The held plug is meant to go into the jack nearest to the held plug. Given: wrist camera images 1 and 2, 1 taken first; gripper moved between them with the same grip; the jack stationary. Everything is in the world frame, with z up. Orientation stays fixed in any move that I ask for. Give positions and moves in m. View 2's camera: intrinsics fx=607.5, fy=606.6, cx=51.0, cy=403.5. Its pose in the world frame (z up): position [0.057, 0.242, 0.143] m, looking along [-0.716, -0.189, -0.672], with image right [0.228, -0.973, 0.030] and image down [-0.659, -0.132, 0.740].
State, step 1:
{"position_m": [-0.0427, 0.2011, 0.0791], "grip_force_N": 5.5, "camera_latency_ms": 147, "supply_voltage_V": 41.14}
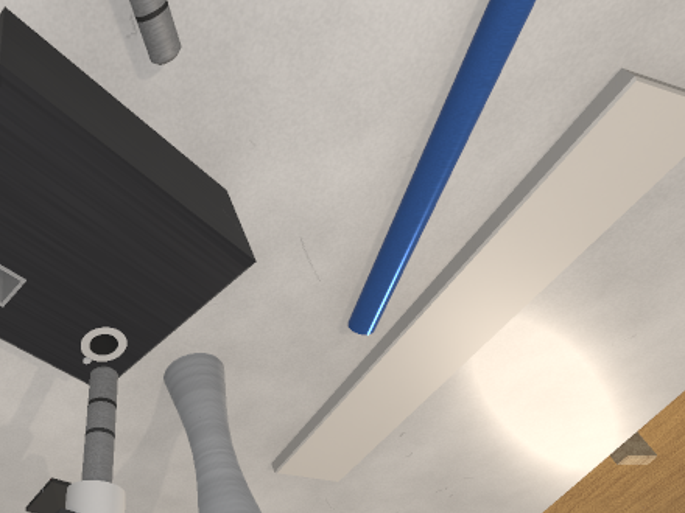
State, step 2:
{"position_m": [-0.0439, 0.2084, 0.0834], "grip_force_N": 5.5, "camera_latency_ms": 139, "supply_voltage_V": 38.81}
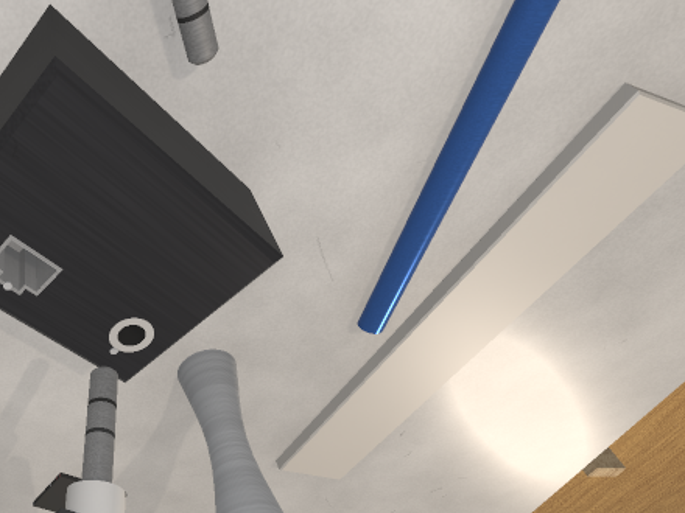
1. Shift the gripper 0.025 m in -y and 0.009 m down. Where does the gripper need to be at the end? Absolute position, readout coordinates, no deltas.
[-0.0439, 0.1834, 0.0744]
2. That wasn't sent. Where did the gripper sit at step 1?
[-0.0427, 0.2011, 0.0791]
